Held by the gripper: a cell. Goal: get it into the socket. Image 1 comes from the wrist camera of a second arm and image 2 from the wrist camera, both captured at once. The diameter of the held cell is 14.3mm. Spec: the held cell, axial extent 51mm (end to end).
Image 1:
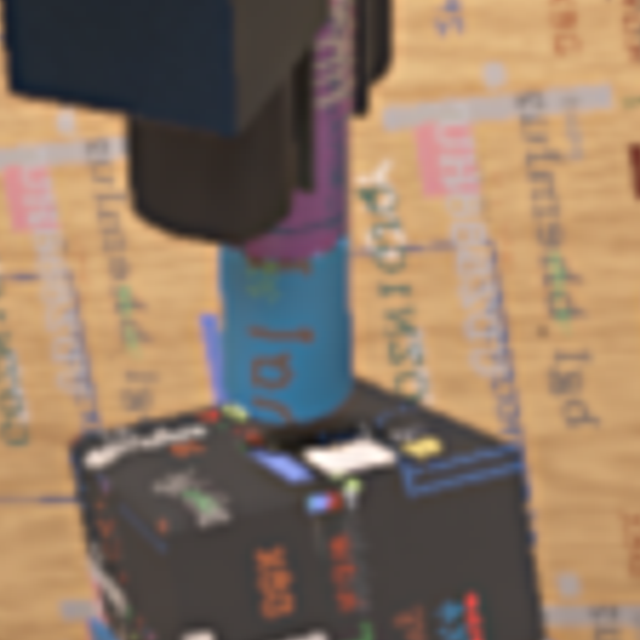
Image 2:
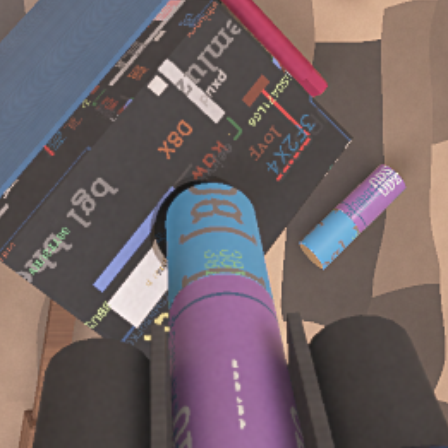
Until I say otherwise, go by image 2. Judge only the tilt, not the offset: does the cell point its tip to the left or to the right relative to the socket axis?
right
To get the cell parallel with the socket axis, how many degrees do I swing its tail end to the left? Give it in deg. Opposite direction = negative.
-18.2
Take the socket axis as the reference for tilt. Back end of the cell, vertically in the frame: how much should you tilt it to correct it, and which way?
19.5°, up
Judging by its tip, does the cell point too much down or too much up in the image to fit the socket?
up
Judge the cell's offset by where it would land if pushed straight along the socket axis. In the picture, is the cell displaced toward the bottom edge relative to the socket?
No
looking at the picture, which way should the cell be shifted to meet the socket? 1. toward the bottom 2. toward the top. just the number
1
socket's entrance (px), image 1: (321, 433)
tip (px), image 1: (288, 384)
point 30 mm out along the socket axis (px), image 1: (278, 168)
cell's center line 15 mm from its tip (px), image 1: (285, 273)
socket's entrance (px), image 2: (199, 226)
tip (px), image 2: (210, 219)
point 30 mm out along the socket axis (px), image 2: (289, 292)
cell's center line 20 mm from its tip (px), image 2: (221, 309)
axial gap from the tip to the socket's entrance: 5.9 mm
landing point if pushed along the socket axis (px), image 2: (196, 209)
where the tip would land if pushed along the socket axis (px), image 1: (296, 435)
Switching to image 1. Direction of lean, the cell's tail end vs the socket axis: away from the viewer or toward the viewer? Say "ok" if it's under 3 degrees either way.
toward
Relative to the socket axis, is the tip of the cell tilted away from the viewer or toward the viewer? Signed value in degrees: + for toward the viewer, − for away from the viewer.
-26.5
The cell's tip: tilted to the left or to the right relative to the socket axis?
left
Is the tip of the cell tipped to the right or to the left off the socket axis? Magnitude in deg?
left, 6.3 degrees
